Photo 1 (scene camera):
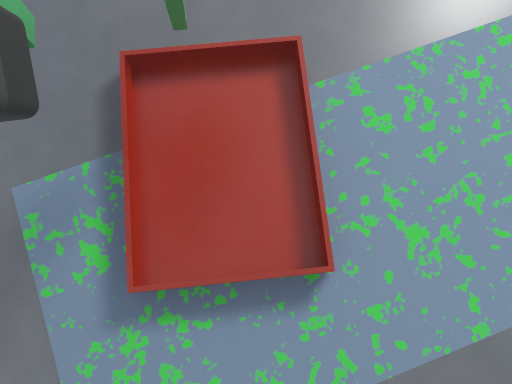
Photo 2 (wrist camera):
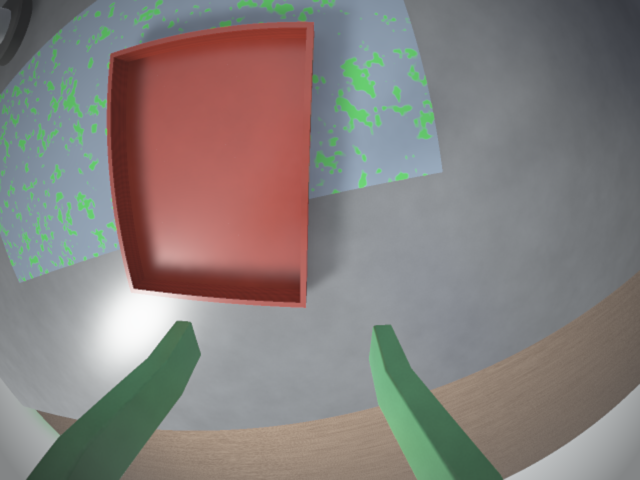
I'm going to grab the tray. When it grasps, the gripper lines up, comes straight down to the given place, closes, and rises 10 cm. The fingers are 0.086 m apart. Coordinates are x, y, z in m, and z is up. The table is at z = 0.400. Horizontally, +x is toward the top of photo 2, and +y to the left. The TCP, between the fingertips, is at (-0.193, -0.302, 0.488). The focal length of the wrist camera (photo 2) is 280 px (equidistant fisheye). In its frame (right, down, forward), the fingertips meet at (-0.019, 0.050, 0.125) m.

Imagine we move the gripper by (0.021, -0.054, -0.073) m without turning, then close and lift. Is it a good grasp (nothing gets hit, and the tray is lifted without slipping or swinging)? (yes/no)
no

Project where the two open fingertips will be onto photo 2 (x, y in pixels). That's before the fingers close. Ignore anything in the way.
(307, 247) and (429, 246)

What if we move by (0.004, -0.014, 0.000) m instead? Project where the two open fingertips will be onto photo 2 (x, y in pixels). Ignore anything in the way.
(221, 335) and (401, 335)

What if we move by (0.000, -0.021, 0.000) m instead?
(235, 342) and (412, 340)

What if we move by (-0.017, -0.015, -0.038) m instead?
(244, 323) and (381, 323)

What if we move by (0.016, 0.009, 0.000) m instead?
(172, 312) and (353, 318)

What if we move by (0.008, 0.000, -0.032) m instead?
(212, 294) and (363, 295)

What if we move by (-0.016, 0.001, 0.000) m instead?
(201, 362) and (364, 367)

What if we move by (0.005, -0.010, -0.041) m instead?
(233, 291) and (376, 291)
